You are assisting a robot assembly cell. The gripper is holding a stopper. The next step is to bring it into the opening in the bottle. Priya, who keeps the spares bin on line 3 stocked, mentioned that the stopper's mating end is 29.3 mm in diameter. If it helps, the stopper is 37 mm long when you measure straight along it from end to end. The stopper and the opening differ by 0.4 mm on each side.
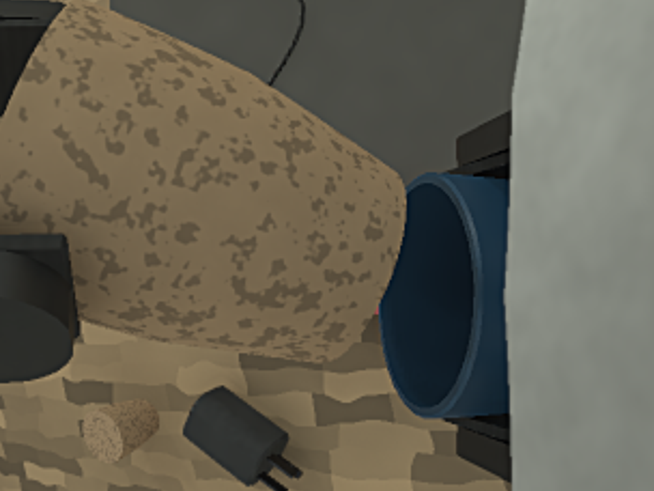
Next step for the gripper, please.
Tilt the stopper's back end 18.5 degrees down in the image and 4.3 degrees away from the camera, pivoting on its leading end. Shift the stopper 0.4 cm down in the image and 1.1 cm away from the camera. Then push it straight in.
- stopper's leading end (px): (350, 264)
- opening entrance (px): (419, 295)
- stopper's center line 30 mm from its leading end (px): (89, 165)
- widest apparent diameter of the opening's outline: 224 px
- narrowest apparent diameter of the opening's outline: 93 px
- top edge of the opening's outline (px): (420, 184)
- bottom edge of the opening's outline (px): (416, 406)
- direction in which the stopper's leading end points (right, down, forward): [0.90, 0.32, 0.30]
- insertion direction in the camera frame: [0.97, 0.01, 0.24]
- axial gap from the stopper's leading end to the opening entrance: 1.4 cm
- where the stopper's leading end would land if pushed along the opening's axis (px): (459, 267)
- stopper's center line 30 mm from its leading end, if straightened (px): (72, 259)
